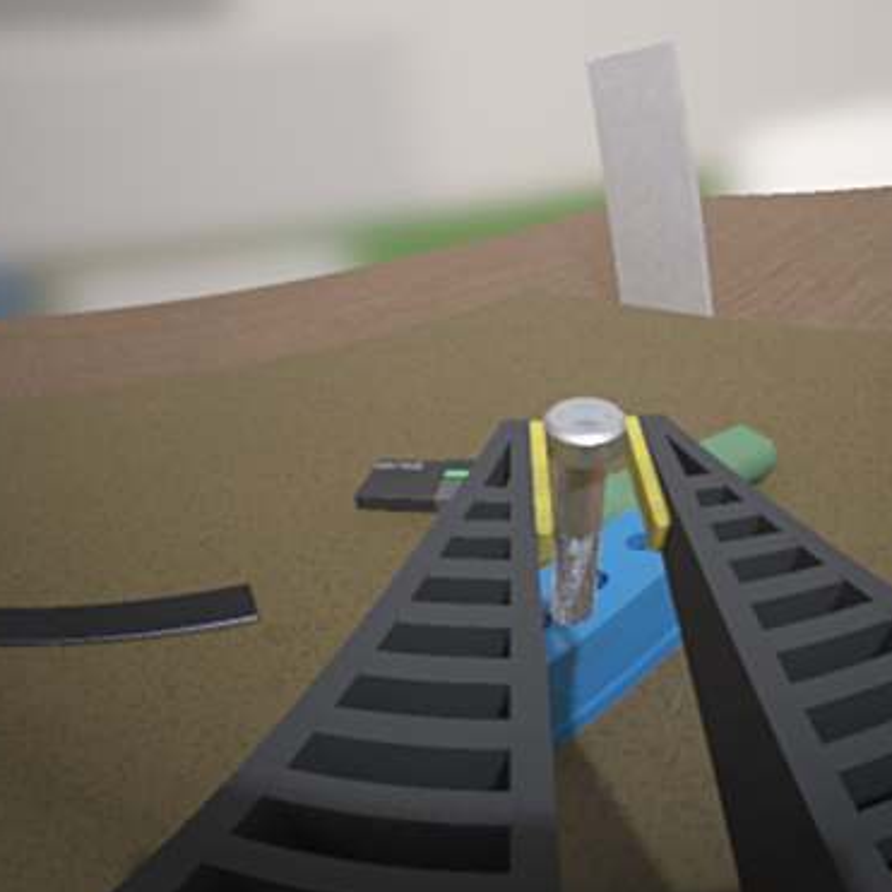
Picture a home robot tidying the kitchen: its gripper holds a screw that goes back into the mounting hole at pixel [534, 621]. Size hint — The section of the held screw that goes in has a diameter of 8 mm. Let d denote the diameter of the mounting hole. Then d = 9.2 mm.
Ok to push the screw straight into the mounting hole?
No. Tilt the screw's rear end 8° to the left and 8° further from the camera, pivoting on its tip. Shift the screw 8.0 mm to the left and 31.9 mm further from the camera. Then push it straight in.

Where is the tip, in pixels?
(571, 611)

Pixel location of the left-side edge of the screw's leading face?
(550, 613)

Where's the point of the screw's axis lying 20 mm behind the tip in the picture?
(577, 544)

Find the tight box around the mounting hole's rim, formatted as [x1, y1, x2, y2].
[515, 609, 552, 632]

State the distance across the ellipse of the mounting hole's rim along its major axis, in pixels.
37 px

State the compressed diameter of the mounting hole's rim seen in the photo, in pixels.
23 px

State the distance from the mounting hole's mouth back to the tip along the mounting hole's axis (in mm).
32.3 mm

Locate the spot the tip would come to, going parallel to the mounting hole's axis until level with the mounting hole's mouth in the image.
(587, 703)
